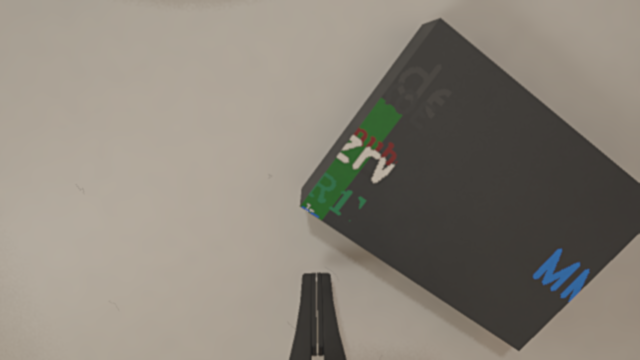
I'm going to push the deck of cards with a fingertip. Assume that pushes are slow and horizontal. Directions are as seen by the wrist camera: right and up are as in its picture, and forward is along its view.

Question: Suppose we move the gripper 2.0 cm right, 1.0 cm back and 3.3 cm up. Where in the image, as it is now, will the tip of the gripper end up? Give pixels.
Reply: (376, 183)

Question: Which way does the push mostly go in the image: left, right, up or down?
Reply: up

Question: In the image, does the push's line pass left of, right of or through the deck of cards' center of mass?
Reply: Left of it

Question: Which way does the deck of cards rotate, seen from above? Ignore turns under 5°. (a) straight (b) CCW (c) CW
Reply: c

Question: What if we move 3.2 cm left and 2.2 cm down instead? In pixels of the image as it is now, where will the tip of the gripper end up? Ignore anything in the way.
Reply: (227, 340)

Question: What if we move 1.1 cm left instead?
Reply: (284, 277)
